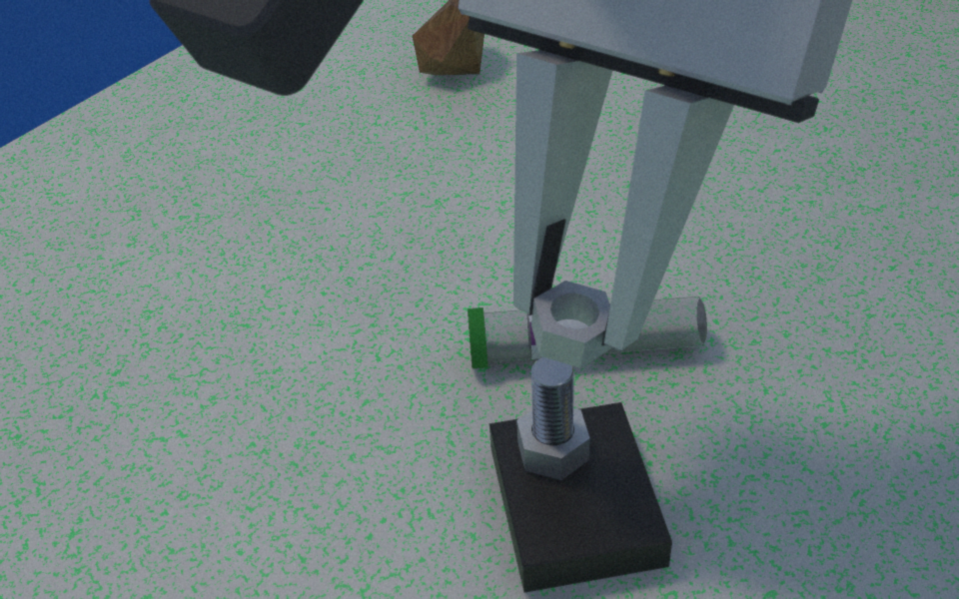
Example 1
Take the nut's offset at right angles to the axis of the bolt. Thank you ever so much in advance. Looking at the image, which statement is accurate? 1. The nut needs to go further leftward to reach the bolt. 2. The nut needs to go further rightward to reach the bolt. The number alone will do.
1

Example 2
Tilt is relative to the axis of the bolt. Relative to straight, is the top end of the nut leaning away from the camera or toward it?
It leans 4 degrees toward the camera.

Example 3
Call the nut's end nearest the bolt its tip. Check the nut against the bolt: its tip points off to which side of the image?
Left

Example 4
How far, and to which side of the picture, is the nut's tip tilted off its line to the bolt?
5° to the left

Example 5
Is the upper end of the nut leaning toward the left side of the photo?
No

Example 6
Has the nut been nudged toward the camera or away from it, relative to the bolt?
Toward it

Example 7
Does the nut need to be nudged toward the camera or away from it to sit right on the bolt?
Away from it
